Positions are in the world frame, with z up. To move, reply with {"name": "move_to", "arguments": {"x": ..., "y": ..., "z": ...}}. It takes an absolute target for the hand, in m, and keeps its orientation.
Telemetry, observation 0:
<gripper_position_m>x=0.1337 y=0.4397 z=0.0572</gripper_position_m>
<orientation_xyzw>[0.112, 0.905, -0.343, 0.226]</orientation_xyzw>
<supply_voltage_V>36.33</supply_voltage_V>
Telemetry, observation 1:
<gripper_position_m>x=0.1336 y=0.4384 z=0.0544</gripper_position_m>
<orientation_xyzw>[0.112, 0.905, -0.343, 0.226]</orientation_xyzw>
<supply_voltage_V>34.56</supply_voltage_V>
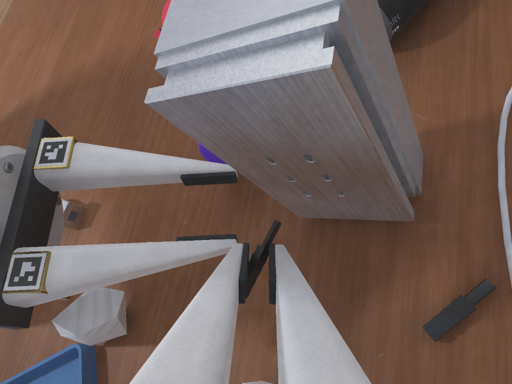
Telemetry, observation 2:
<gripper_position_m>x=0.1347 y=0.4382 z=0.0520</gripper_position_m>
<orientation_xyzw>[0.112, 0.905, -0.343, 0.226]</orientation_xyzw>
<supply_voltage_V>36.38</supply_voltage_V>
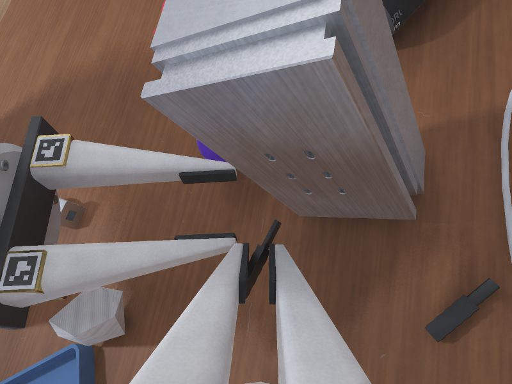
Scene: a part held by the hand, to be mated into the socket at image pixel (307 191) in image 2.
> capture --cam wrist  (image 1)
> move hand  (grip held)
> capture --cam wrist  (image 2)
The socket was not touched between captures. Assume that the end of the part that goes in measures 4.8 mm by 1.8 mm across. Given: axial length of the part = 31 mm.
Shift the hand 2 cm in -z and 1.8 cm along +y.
{"name": "move_to", "arguments": {"x": 0.1347, "y": 0.4562, "z": 0.0320}}
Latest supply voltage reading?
36.38 V
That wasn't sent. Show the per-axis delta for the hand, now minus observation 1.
x=0.0011 y=-0.0002 z=-0.0024
